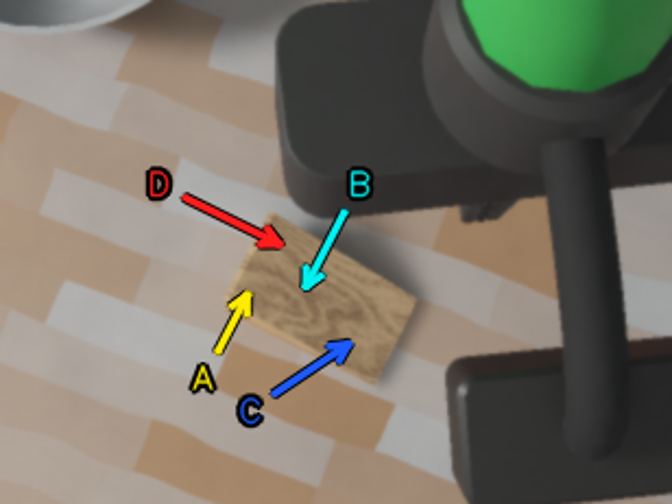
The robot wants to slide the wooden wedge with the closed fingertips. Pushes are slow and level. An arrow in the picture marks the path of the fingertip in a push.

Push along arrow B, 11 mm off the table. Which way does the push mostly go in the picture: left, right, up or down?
down

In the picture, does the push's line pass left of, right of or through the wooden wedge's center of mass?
Through it

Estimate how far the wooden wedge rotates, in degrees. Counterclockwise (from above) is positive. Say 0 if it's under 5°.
0
